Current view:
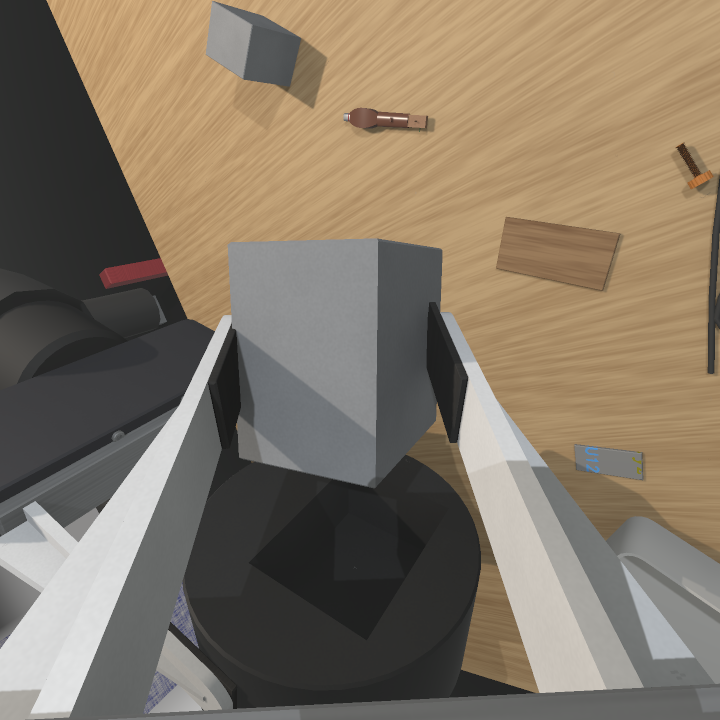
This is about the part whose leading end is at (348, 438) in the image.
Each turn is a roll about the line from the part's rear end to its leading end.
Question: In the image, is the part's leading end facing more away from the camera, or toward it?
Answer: Away

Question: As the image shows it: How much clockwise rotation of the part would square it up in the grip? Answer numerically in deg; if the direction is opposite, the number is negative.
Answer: -28

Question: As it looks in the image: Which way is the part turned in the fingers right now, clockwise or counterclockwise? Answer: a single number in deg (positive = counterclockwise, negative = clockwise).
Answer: -28

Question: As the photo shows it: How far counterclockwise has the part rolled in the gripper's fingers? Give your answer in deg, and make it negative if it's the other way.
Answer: -28

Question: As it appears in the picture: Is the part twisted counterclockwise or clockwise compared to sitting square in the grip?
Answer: Clockwise
